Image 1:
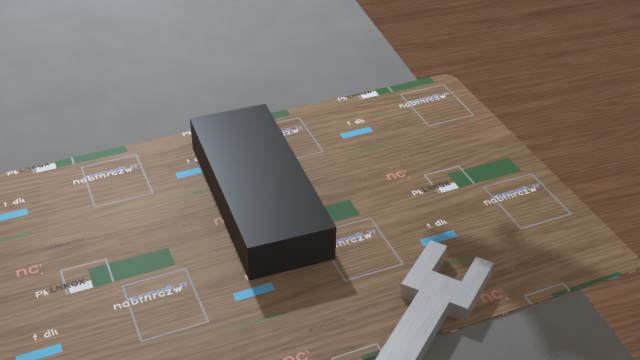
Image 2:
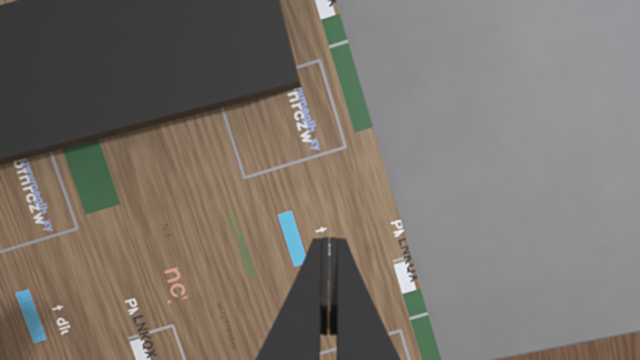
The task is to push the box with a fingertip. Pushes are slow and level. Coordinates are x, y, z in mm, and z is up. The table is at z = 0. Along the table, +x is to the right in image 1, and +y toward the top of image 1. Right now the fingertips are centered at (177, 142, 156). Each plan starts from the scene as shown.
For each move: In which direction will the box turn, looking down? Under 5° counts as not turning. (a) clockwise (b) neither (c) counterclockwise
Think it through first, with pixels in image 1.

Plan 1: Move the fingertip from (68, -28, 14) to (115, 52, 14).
Center of mass: (258, 184)
Path: (186, 227) to (251, 166)
Looking along the push, its line passes 21 mm left of the center of mass.
Pushing on the left turns it clockwise.
Answer: a

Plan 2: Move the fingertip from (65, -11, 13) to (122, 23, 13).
Center of mass: (258, 184)
Path: (185, 213) to (258, 188)
Looking along the push, its line passes 1 mm right of the center of mass.
That leaves almost no lever to turn it.
Answer: b
